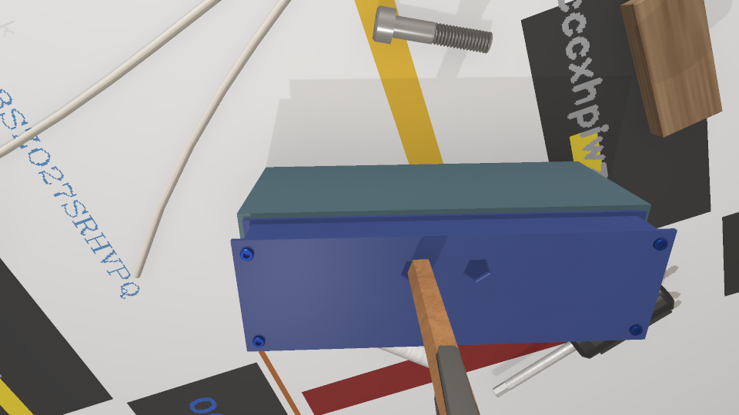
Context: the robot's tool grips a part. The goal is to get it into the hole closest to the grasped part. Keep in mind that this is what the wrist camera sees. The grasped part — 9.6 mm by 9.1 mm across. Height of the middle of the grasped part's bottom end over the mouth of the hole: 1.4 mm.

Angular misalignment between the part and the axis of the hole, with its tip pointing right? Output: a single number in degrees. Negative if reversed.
0
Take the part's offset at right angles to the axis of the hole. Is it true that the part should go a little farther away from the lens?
Yes
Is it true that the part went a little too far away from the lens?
No
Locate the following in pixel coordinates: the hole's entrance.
(414,271)
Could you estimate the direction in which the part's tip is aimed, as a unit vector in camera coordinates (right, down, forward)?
[-0.04, -0.38, 0.92]
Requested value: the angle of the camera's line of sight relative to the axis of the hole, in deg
32°
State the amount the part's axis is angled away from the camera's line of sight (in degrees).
32°
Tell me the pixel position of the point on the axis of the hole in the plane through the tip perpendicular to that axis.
(415,273)
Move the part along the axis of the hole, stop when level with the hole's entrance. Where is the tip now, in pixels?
(419,266)
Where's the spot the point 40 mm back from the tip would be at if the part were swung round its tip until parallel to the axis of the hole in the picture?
(440,339)
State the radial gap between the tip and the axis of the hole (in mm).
2.9 mm
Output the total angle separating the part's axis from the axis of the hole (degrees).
0°
